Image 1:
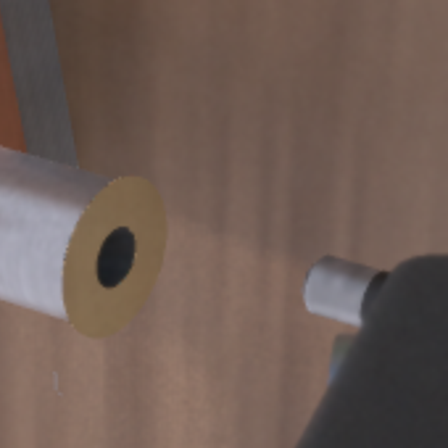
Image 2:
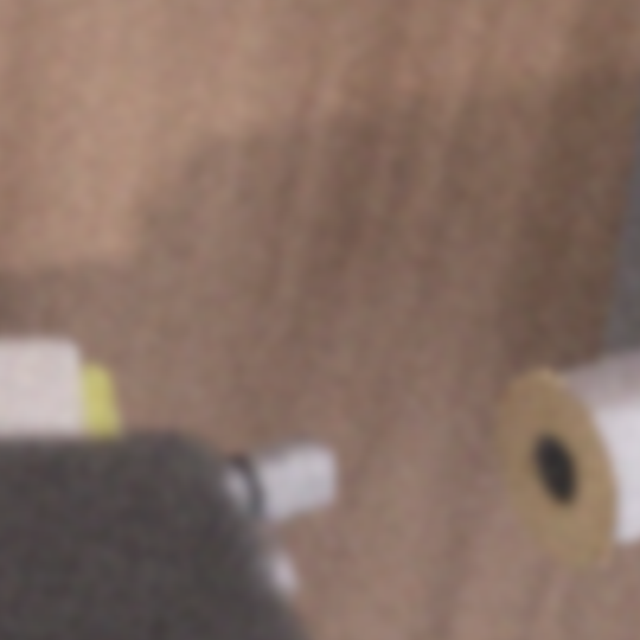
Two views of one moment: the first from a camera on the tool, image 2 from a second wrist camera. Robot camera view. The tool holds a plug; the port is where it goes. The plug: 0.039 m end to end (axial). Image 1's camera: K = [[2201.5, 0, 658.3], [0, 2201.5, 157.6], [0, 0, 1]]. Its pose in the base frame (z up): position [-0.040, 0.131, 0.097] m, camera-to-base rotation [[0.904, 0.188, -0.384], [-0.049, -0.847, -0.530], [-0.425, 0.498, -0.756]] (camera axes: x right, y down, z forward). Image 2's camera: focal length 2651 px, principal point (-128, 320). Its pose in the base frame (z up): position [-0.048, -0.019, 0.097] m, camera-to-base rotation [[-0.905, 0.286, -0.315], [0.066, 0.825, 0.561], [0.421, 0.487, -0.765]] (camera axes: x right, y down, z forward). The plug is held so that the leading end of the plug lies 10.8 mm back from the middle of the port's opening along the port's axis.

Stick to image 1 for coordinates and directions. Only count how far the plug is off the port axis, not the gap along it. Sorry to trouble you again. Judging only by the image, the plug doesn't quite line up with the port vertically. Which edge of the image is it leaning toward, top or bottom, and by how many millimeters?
Top, 2 mm
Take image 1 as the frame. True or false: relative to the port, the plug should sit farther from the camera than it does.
False
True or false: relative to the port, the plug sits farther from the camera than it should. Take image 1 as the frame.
True
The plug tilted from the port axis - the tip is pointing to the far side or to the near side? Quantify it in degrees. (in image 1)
0°
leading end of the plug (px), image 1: (313, 281)
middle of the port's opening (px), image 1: (115, 257)
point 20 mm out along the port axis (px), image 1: (415, 347)
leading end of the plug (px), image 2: (322, 466)
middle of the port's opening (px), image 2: (556, 469)
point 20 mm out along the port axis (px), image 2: (197, 585)
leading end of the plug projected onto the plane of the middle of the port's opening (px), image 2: (508, 408)
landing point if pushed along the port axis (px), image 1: (159, 236)
